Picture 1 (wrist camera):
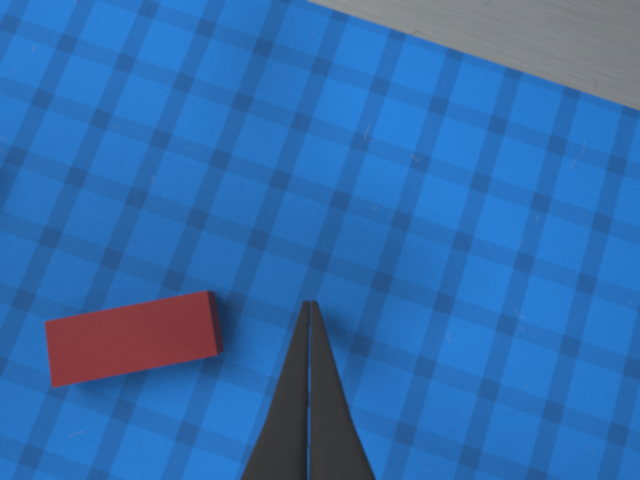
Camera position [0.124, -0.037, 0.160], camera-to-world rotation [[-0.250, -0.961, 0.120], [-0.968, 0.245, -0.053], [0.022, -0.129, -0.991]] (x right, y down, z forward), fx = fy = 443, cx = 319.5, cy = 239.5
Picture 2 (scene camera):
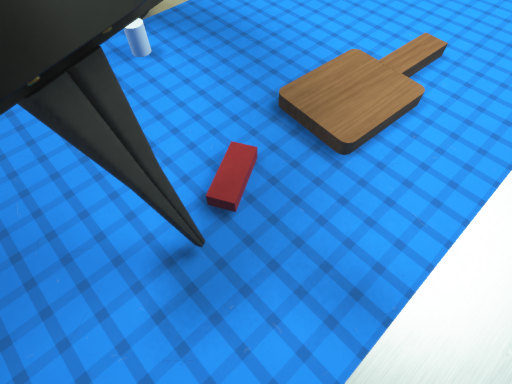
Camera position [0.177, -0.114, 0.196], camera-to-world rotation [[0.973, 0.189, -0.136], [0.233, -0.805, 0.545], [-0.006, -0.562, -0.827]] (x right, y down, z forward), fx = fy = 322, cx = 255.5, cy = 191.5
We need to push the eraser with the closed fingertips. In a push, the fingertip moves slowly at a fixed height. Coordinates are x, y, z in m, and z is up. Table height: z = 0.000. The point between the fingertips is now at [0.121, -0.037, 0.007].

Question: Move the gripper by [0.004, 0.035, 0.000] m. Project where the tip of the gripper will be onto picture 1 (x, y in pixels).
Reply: [206, 323]

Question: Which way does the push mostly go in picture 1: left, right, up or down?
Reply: left

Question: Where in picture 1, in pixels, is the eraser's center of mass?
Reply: [137, 336]

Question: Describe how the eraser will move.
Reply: It slides along with almost no turn.
